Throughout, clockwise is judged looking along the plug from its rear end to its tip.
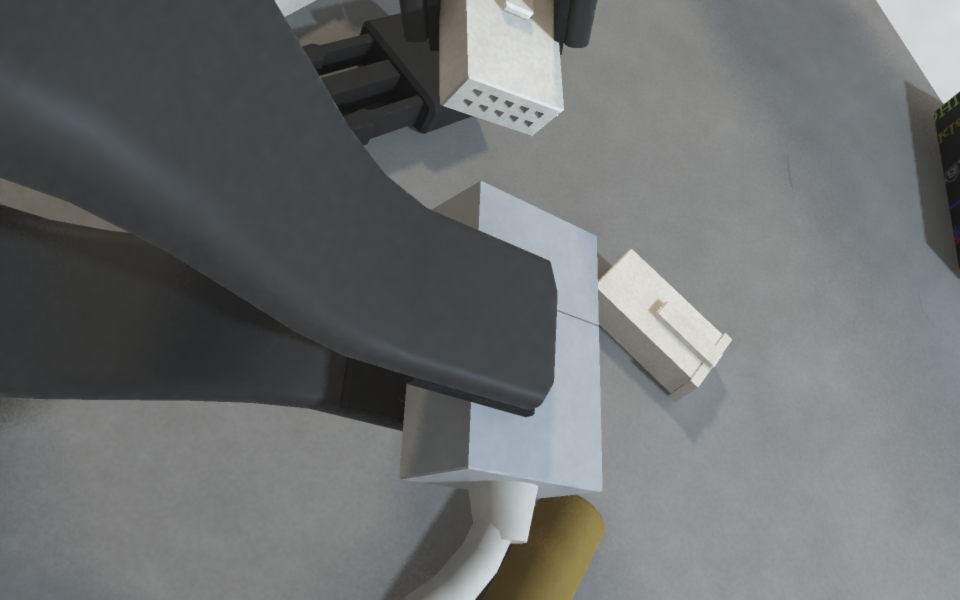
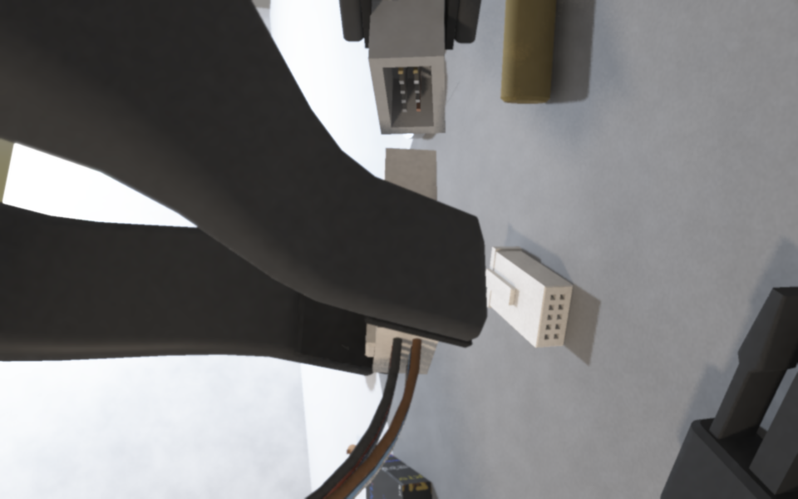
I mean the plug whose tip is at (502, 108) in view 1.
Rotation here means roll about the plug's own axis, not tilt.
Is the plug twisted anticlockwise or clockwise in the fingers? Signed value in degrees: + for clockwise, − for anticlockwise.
-32

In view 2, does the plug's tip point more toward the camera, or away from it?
away
